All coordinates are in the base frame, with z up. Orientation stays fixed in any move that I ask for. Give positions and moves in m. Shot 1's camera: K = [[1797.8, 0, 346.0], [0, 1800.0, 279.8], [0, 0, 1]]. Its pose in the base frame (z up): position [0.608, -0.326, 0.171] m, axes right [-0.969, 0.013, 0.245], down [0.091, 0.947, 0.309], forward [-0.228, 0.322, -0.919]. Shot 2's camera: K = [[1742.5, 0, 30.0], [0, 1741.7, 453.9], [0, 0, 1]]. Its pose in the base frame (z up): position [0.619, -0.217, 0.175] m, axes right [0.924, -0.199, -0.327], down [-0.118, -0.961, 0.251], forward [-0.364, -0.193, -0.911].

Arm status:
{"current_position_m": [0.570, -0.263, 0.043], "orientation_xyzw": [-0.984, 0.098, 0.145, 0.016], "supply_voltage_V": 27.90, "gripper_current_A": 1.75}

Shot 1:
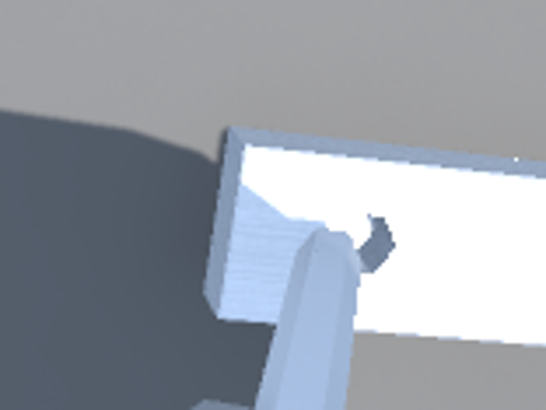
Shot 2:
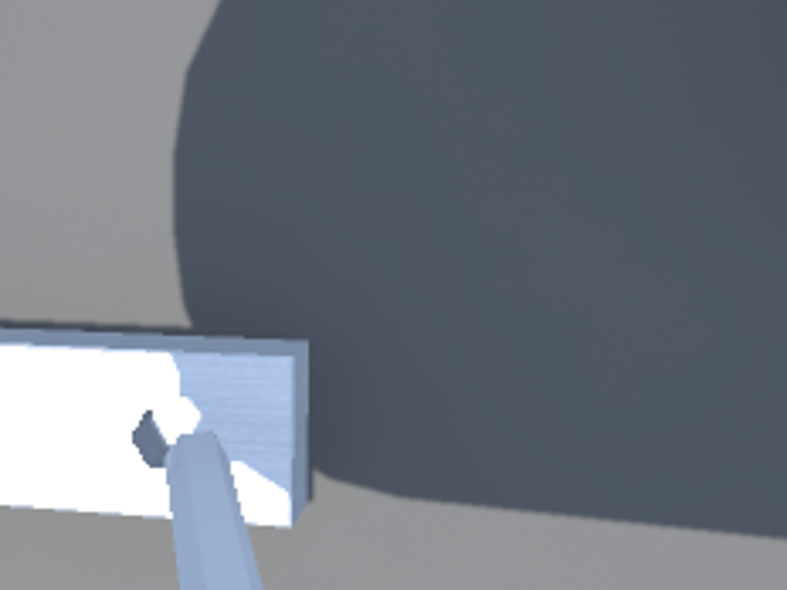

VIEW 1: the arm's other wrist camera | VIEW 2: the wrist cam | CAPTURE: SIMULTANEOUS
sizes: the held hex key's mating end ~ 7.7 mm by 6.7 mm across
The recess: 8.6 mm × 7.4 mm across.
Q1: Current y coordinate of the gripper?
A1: -0.263 m
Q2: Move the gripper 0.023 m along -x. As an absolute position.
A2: [0.547, -0.263, 0.043]
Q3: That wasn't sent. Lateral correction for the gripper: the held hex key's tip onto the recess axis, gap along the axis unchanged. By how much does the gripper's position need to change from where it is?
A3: [-0.006, 0.001, 0.000]
